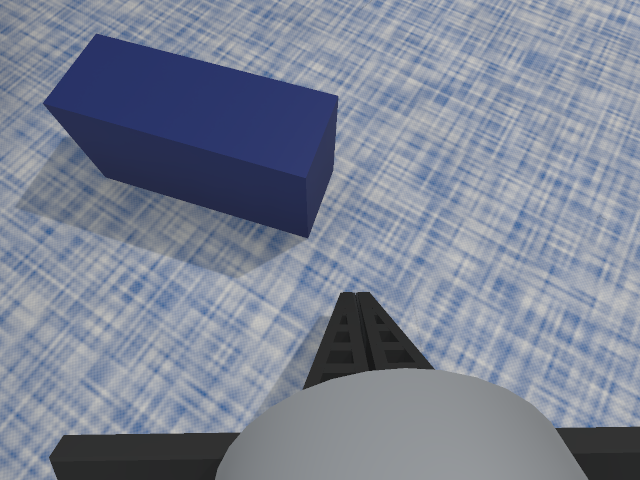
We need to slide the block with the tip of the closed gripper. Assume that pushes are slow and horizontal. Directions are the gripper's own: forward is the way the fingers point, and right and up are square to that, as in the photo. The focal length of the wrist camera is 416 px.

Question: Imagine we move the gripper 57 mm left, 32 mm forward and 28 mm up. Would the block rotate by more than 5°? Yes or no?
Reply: No
